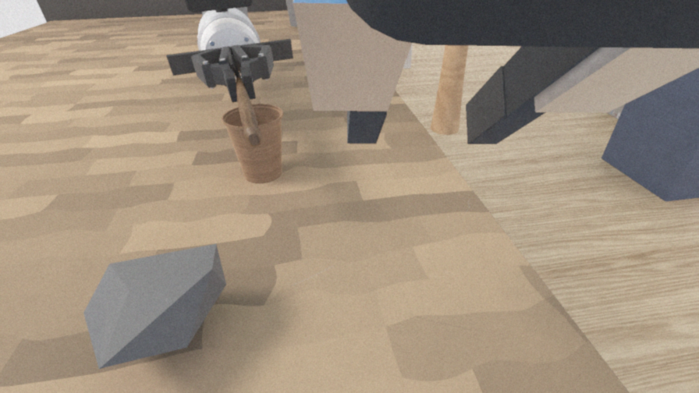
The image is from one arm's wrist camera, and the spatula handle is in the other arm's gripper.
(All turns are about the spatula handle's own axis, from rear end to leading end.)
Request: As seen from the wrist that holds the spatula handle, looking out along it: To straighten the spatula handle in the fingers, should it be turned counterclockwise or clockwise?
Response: counterclockwise
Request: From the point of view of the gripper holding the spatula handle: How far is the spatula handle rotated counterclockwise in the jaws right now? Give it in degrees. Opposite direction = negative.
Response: -11
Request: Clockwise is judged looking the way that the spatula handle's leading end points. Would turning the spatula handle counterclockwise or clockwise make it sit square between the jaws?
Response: counterclockwise
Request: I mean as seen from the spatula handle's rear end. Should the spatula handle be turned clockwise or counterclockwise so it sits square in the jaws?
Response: counterclockwise
